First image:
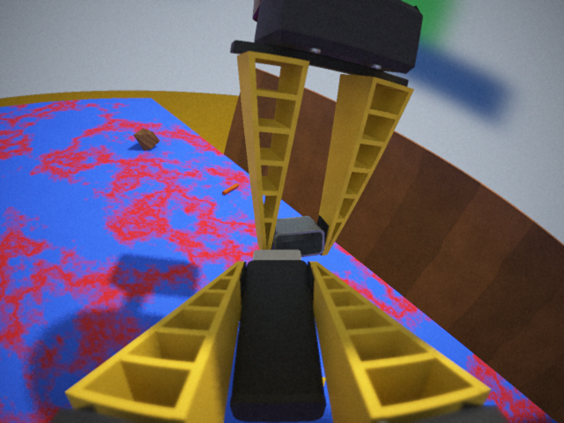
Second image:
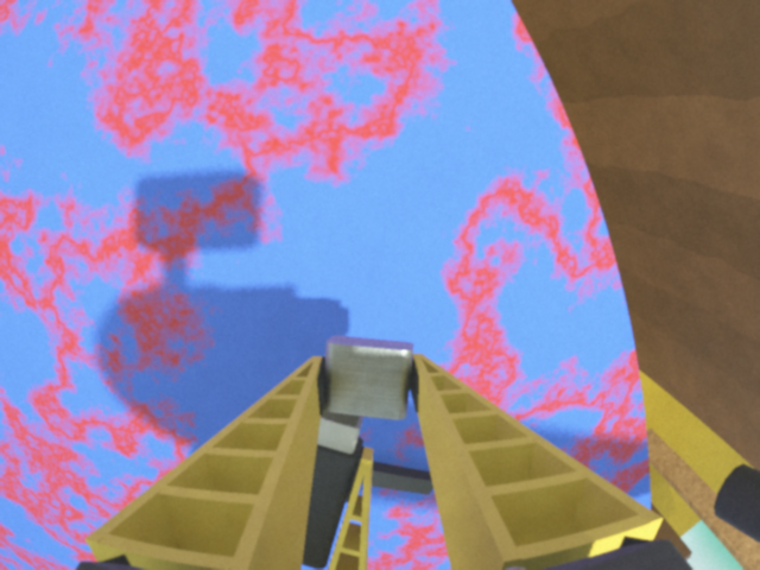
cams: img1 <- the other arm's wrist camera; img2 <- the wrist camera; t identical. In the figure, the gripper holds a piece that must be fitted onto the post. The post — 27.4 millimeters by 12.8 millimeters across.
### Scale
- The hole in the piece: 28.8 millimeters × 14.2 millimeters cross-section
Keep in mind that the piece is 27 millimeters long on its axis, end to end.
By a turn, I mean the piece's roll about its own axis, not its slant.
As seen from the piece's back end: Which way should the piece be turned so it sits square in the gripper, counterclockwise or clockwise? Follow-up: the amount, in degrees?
counterclockwise, 8°

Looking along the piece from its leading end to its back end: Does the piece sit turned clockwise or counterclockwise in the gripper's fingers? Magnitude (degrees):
counterclockwise, 8°

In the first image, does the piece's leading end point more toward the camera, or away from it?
toward

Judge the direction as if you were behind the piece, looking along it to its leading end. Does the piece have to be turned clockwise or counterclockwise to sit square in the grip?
counterclockwise

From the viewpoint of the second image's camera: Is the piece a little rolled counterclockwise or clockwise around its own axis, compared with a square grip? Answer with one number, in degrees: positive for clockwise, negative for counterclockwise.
8
